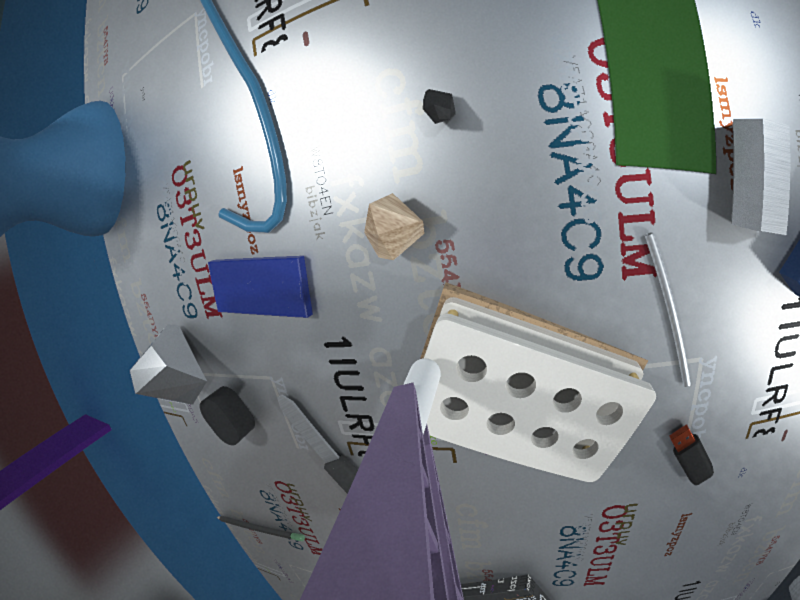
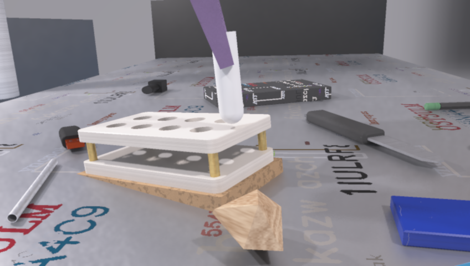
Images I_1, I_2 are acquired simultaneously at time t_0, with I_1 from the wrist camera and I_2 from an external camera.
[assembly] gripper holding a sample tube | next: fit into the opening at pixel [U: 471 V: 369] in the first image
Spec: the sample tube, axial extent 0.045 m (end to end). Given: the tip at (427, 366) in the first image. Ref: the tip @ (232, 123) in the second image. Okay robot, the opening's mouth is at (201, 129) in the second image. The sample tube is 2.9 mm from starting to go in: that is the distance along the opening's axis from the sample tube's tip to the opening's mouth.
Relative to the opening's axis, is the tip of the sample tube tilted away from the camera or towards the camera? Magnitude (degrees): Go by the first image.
Away, 0.3 deg
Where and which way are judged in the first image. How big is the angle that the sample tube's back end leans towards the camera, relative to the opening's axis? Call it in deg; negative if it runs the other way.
0.3
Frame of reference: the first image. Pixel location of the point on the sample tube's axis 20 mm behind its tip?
(417, 393)
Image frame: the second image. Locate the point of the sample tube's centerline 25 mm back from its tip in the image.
(227, 73)
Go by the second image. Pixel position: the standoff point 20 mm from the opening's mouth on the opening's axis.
(197, 91)
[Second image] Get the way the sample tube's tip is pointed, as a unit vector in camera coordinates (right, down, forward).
[0.10, 0.97, 0.23]
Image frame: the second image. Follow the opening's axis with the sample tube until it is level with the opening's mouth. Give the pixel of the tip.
(233, 129)
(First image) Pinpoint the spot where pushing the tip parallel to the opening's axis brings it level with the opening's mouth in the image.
(429, 362)
